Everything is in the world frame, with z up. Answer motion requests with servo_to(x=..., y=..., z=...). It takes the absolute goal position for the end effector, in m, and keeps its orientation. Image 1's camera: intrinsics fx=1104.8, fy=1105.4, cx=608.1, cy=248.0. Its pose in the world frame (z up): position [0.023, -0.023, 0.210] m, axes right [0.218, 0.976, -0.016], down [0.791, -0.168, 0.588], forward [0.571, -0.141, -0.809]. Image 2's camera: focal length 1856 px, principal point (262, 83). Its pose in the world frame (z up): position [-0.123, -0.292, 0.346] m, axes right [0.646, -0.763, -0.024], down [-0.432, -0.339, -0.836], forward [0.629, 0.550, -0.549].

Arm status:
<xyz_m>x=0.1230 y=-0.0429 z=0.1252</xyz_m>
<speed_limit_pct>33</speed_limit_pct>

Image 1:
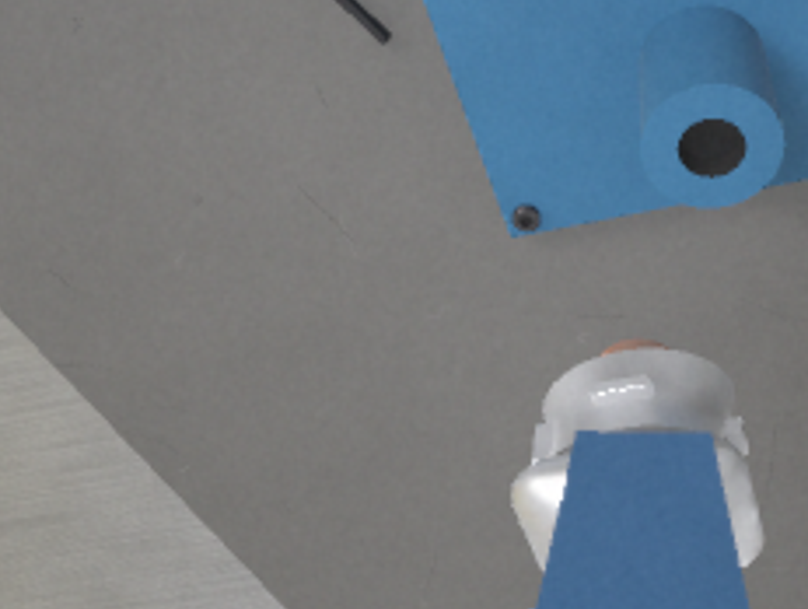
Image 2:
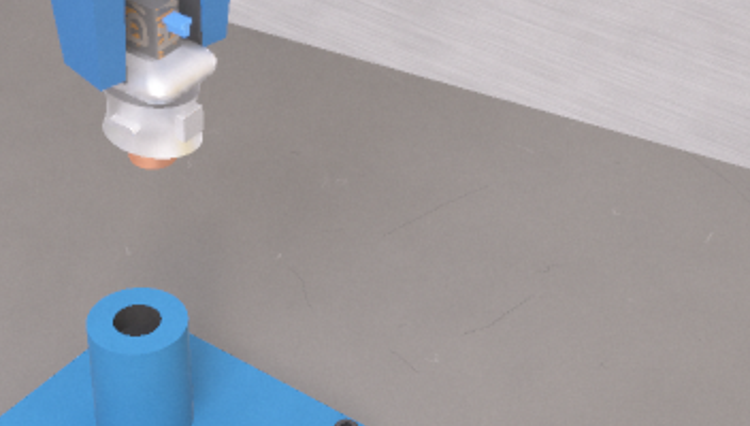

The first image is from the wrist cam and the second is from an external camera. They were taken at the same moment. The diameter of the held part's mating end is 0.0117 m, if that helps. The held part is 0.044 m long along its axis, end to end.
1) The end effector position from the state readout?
x=0.1230 y=-0.0429 z=0.1252
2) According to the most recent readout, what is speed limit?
33%
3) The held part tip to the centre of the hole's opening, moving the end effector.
servo_to(x=0.1260, y=-0.0297, z=0.0664)
